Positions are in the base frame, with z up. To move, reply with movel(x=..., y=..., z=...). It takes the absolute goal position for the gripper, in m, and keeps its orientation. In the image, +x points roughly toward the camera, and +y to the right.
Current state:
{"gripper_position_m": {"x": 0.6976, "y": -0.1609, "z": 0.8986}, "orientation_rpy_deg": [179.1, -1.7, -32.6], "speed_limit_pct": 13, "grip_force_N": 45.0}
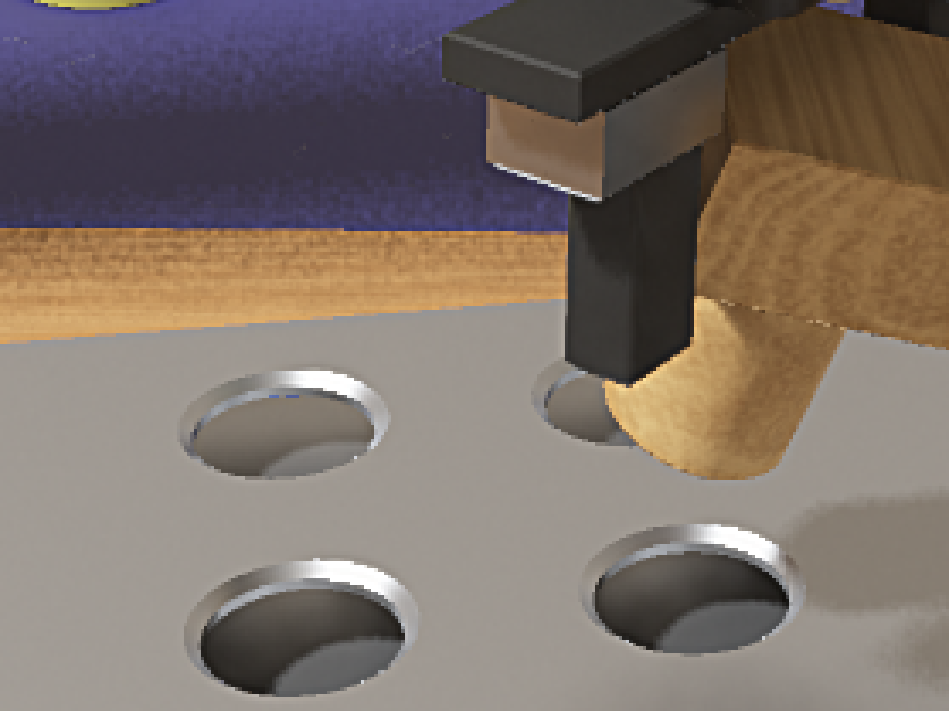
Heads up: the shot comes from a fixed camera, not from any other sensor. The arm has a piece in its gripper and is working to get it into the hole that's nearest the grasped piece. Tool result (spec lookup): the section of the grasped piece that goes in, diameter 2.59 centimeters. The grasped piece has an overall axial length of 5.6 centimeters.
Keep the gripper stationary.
movel(x=0.6976, y=-0.1609, z=0.8986)
